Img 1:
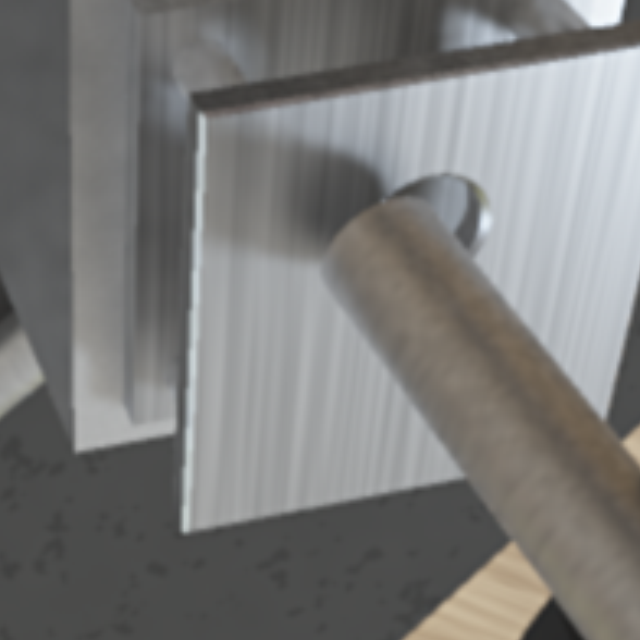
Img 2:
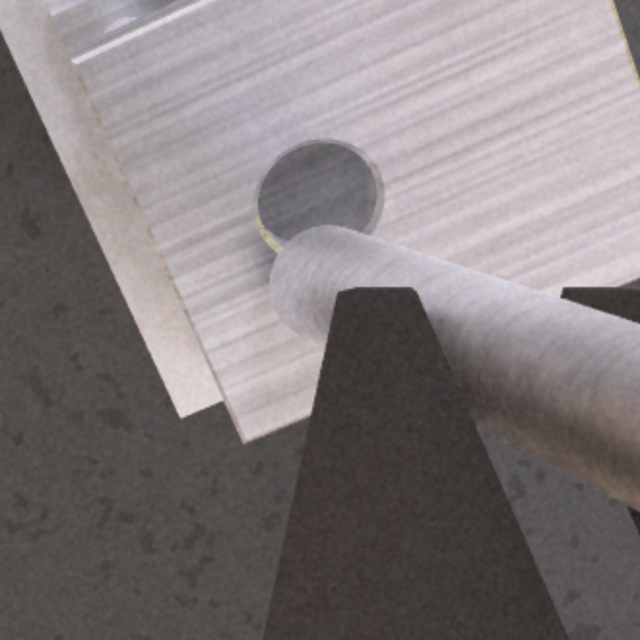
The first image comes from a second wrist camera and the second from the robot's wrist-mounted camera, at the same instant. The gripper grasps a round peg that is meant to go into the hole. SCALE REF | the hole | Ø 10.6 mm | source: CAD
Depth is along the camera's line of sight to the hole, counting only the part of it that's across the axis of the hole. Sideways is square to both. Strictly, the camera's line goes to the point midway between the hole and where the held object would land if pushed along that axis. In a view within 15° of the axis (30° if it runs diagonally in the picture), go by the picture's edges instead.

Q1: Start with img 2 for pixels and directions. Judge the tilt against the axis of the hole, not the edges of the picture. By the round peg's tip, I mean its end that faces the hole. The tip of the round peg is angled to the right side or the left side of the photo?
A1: It is angled to the left side.
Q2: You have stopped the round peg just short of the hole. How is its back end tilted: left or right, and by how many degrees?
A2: Right, 5°
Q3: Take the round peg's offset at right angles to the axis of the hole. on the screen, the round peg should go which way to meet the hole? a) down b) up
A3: b
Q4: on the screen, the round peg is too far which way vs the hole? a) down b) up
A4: a
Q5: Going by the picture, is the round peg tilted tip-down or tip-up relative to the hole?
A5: tip-down
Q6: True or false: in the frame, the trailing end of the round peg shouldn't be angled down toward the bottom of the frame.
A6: False
